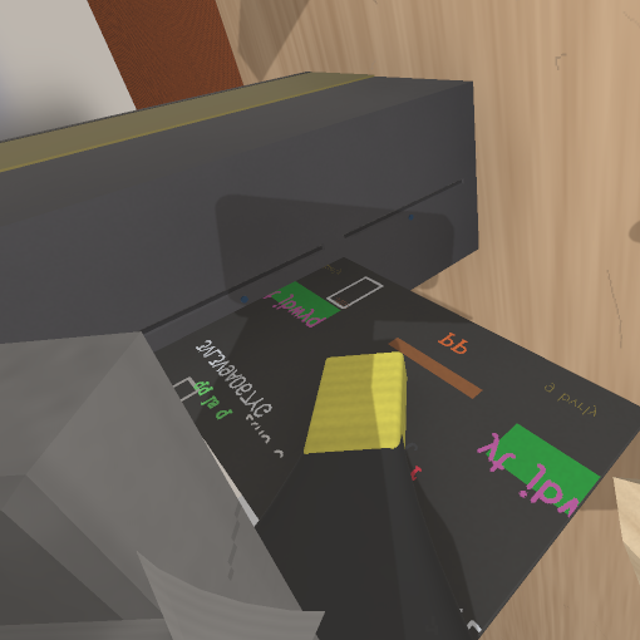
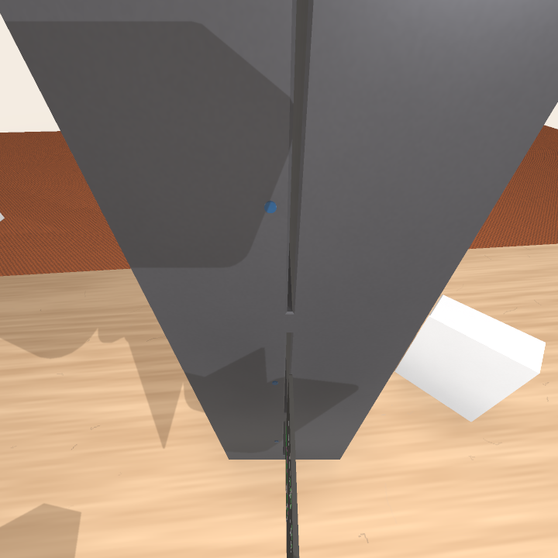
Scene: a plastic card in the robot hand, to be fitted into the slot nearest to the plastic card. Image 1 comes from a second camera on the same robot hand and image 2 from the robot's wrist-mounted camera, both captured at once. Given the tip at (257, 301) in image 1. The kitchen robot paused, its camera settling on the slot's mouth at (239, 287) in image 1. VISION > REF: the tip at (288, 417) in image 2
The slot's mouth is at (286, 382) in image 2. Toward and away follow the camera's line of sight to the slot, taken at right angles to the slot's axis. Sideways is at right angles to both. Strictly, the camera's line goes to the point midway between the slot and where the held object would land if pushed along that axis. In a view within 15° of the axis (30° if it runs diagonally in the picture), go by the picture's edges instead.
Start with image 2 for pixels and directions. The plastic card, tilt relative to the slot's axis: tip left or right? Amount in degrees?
0°
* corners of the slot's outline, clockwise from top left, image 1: (137, 333), (319, 247), (320, 250), (139, 337)
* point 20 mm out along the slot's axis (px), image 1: (274, 315)
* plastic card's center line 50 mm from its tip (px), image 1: (382, 398)
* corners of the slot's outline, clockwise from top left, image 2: (286, 336), (291, 336), (287, 412), (284, 412)
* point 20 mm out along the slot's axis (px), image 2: (288, 453)
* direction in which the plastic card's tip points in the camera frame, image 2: [0.00, -0.69, 0.73]
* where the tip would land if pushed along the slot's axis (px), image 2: (287, 382)
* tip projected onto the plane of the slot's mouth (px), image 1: (239, 287)
